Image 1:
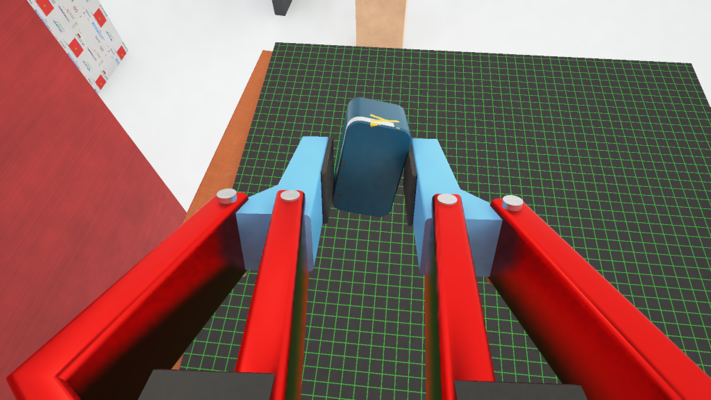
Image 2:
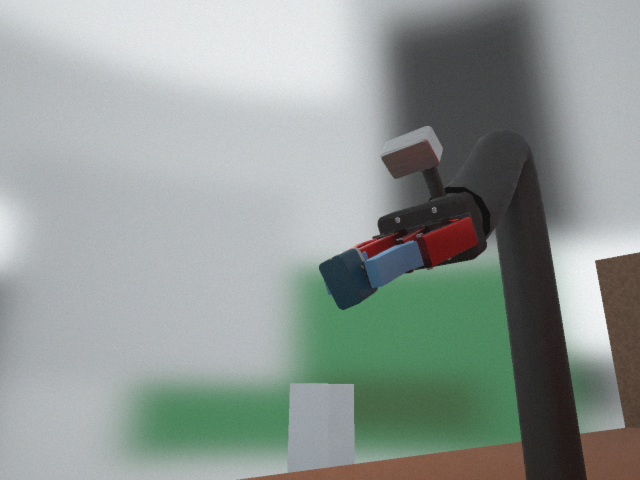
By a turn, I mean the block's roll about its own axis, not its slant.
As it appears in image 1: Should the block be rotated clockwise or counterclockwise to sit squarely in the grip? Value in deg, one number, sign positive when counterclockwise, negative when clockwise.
+12

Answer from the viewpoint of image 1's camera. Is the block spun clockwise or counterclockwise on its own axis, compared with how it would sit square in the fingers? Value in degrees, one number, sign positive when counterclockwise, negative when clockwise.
-12

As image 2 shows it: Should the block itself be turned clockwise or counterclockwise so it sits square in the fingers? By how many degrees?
clockwise, 12 degrees

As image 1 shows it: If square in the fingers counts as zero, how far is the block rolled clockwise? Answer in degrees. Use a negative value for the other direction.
+12

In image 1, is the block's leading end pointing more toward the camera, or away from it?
away
